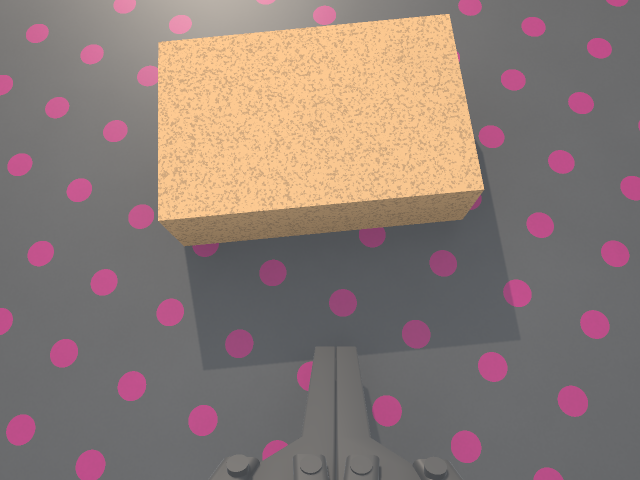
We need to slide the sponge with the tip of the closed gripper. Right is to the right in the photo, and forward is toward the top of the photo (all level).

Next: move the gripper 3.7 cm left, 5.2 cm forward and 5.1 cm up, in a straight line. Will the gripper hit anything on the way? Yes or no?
No

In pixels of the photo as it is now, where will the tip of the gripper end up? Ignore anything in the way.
(172, 115)
